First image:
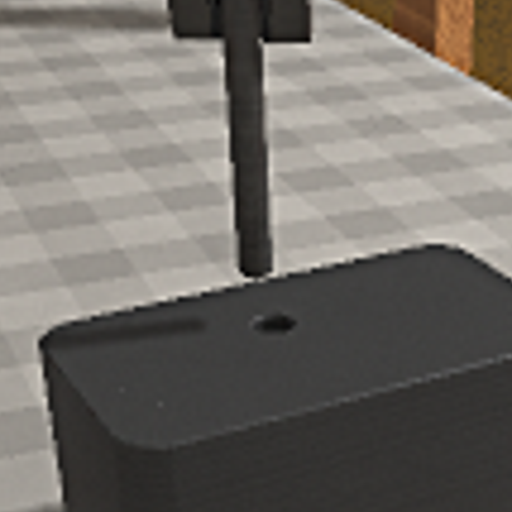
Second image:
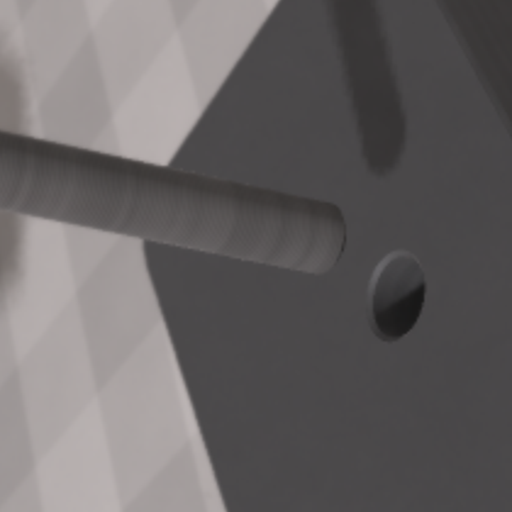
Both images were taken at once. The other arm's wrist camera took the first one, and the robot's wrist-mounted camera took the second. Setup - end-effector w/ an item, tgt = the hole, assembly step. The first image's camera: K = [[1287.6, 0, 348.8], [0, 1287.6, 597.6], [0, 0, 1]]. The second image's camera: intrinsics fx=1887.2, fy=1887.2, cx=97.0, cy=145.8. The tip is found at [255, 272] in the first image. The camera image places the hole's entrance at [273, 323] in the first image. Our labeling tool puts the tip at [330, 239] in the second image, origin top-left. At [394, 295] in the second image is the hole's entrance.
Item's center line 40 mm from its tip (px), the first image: [242, 54]
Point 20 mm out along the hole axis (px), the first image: [269, 222]
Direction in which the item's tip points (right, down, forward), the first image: [0.01, 0.77, 0.64]
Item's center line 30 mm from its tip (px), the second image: [34, 177]
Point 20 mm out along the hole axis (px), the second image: [217, 258]
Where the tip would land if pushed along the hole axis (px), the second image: [410, 257]
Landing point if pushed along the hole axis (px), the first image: [257, 318]

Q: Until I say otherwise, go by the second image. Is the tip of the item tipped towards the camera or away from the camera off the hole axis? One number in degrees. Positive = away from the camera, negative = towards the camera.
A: -3

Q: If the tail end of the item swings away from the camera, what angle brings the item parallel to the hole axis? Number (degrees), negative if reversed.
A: -3

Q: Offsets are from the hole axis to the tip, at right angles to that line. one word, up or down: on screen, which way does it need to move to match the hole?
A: down

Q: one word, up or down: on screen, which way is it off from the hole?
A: up

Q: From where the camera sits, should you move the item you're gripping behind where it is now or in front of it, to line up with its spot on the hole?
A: Behind

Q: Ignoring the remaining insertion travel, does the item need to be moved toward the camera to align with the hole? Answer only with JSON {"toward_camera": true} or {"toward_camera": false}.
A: {"toward_camera": false}

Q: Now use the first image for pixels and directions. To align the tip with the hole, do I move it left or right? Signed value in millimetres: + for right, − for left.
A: 2.9

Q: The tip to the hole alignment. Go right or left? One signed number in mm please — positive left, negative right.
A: -2.9

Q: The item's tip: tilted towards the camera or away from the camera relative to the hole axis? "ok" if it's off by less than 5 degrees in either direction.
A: ok

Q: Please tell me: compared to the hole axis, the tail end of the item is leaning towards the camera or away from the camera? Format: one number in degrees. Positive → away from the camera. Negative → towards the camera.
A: -3
